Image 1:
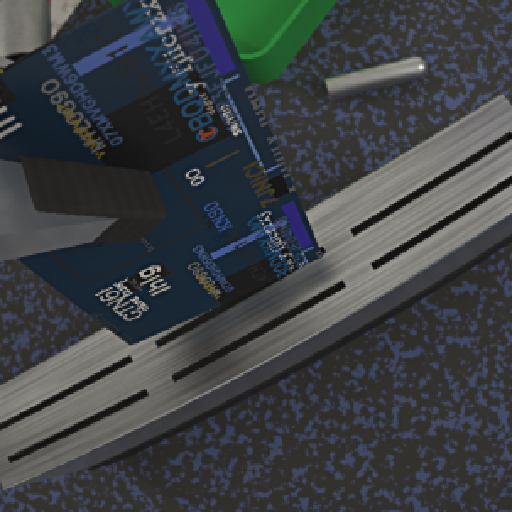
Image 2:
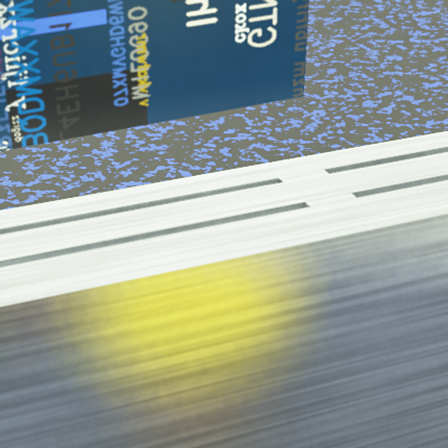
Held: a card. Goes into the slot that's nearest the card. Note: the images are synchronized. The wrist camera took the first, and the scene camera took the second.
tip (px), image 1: x=224, y=302
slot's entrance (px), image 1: x=238, y=298
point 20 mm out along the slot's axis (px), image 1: x=218, y=289
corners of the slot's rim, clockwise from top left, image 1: x=155, y=341, x=322, y=246, x=326, y=252, x=158, y=348
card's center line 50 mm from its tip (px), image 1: x=135, y=193
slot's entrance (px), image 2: x=152, y=234
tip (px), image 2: x=141, y=124
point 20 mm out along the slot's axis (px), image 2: x=143, y=118
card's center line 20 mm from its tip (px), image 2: x=136, y=18
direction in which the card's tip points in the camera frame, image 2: [-0.14, 0.66, 0.74]
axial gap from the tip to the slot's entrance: 17.8 mm
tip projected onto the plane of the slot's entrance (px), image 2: x=149, y=226
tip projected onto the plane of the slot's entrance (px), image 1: x=241, y=308
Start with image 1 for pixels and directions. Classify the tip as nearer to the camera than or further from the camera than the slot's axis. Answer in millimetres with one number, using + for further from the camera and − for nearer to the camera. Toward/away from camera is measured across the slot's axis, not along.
-1.9
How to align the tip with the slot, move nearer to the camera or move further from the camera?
further
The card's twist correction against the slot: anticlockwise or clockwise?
The twist correction is anticlockwise.
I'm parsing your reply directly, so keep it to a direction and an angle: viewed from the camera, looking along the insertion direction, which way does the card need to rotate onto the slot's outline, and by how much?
counterclockwise 3°
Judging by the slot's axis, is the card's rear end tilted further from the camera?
yes
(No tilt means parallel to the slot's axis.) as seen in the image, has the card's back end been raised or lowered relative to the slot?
it's been raised.
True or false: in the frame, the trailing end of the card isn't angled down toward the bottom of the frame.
True
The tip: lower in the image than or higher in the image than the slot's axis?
lower
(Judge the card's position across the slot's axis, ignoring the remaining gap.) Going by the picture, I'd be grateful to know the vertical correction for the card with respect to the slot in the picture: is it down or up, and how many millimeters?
Up, 2.3 mm
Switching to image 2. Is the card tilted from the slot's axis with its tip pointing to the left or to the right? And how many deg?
left, 1 deg
